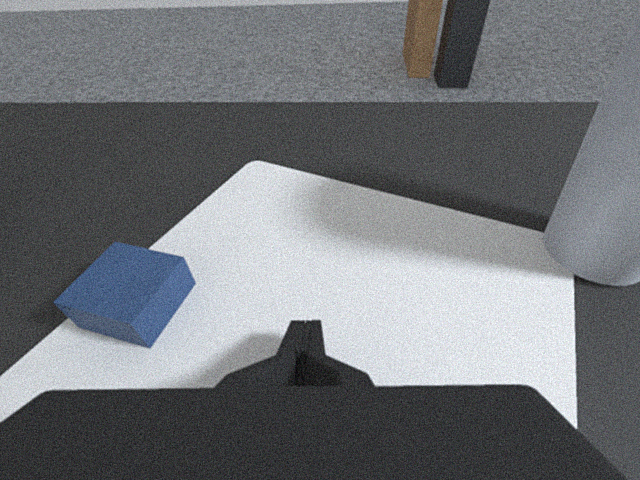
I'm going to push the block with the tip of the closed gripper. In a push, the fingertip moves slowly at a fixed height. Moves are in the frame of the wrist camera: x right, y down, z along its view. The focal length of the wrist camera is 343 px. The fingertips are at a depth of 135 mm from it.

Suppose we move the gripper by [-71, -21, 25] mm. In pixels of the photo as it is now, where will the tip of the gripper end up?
[157, 275]

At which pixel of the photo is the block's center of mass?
[131, 291]

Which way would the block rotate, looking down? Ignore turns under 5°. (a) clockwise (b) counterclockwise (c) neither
b
